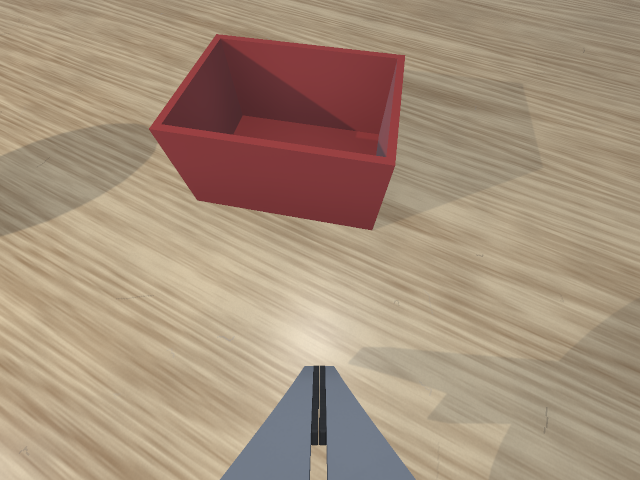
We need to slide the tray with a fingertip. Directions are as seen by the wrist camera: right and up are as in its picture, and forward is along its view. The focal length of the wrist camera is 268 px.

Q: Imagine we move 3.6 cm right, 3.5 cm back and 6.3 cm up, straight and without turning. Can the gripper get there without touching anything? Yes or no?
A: Yes
